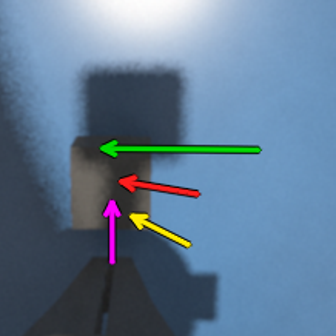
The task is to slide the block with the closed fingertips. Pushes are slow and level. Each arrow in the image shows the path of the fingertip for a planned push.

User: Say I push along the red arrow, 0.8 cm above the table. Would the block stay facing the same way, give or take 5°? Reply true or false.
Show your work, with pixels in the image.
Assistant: The push goes from (197, 194) to (121, 181).
In the image, it goes mostly left.
The center of mass is at (112, 180).
The push's line passes through the center of mass.
Pushing left, through the center of mass, slides it with almost no turn.
Answer: true
